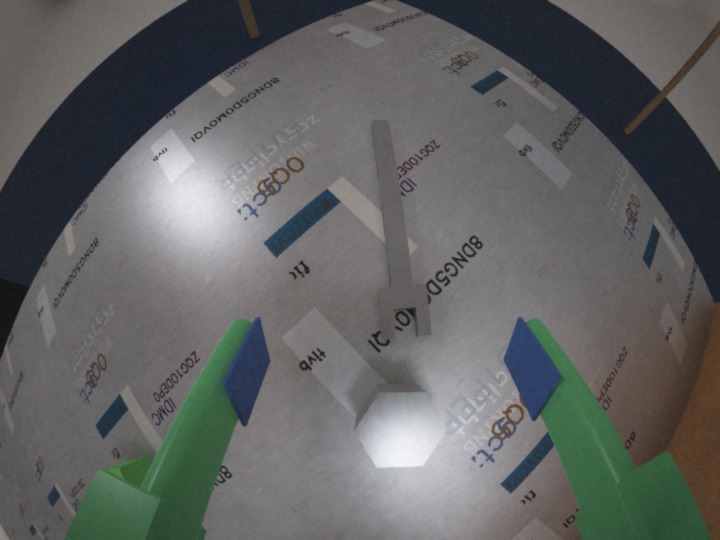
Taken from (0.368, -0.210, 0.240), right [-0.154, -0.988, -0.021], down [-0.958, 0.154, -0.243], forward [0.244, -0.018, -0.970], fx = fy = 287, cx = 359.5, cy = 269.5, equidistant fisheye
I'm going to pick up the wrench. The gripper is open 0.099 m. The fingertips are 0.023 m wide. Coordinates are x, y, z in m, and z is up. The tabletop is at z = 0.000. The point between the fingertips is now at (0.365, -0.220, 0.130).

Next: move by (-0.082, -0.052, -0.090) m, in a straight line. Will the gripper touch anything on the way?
Yes

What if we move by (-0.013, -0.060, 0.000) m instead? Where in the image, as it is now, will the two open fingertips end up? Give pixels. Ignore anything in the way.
(422, 351) and (607, 334)

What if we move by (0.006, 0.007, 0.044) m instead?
(186, 316) and (556, 319)

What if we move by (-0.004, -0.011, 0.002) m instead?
(292, 346) and (535, 341)

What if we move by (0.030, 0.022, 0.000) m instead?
(213, 275) and (447, 277)

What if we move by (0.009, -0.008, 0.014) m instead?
(271, 311) and (540, 310)

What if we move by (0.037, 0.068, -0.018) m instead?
(160, 283) and (336, 288)

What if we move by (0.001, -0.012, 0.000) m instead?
(294, 333) and (532, 329)

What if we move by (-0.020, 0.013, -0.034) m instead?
(270, 380) and (462, 382)
